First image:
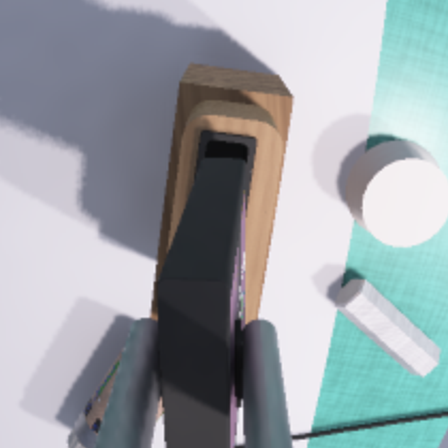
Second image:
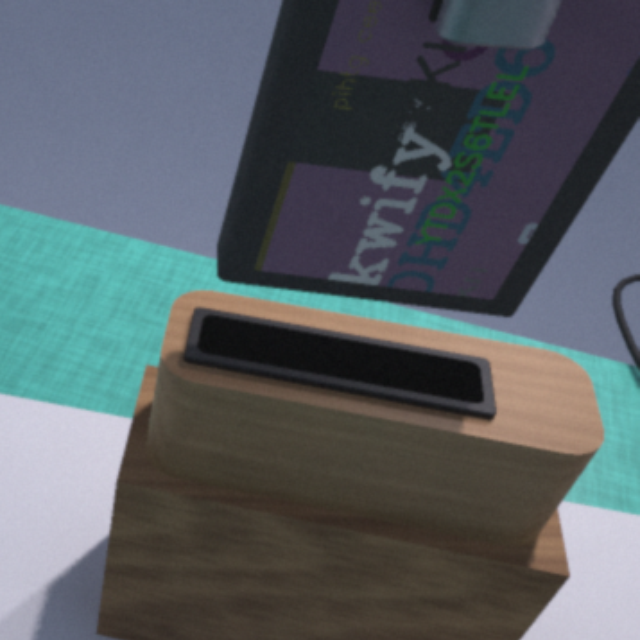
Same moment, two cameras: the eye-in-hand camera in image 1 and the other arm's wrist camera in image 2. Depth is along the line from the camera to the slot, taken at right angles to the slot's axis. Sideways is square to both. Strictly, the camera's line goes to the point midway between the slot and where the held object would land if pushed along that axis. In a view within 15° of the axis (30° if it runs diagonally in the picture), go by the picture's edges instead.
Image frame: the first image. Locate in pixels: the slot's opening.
(215, 230)
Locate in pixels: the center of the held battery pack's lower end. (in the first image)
(223, 252)
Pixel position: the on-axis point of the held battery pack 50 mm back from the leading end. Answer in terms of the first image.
(211, 325)
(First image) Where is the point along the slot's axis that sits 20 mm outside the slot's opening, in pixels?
(214, 249)
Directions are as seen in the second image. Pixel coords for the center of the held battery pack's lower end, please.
(362, 279)
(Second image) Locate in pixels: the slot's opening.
(338, 357)
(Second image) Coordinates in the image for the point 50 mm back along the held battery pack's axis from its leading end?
(447, 86)
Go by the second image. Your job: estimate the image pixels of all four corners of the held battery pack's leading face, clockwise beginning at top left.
(216, 241), (501, 276), (515, 319), (216, 282)
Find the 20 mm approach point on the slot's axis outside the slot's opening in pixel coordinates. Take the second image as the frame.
(360, 294)
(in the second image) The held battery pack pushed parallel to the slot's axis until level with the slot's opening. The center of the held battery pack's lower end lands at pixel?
(337, 349)
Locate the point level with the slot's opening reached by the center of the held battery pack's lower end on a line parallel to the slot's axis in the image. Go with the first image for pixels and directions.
(224, 231)
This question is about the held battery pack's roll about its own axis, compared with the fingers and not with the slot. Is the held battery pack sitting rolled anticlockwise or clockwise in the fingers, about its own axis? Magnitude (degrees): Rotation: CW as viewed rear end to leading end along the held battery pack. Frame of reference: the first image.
0°
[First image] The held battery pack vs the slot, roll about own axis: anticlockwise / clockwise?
Anticlockwise
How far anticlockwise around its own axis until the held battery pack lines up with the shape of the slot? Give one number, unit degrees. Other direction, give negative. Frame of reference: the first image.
-8
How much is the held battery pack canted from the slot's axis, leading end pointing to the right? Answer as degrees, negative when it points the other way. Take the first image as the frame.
4
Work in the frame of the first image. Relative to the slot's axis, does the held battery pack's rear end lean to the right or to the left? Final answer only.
Left
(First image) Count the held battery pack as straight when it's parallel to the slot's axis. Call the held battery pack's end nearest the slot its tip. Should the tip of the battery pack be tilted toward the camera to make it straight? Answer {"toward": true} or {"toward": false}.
{"toward": false}
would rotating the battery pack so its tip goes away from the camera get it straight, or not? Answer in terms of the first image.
yes
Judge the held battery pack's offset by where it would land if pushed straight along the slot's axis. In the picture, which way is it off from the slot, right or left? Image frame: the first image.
right
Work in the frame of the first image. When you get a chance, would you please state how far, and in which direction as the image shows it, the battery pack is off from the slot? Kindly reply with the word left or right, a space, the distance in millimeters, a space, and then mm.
right 3.2 mm
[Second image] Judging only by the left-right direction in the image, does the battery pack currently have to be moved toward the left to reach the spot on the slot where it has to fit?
No
